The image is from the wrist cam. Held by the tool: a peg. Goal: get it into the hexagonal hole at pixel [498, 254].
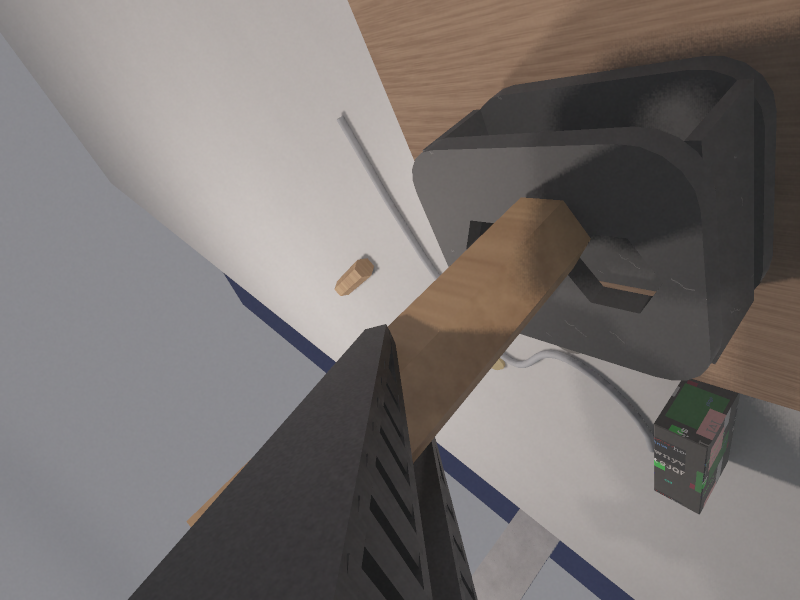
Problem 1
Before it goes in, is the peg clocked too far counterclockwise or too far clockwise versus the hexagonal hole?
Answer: clockwise
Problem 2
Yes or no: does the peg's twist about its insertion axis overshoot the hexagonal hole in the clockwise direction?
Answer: Yes
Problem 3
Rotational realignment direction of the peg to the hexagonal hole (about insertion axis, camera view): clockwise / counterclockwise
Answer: counterclockwise
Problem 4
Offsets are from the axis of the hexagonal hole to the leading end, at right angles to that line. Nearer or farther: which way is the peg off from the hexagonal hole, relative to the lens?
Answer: Nearer
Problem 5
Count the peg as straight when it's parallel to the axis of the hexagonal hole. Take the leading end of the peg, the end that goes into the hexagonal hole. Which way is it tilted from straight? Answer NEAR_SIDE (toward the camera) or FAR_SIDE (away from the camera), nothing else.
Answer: FAR_SIDE
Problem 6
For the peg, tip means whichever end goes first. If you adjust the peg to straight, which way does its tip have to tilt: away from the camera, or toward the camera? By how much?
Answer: Toward the camera, 5 degrees
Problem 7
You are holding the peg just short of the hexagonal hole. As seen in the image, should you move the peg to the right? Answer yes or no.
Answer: No
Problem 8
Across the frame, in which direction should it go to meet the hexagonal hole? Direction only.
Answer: left
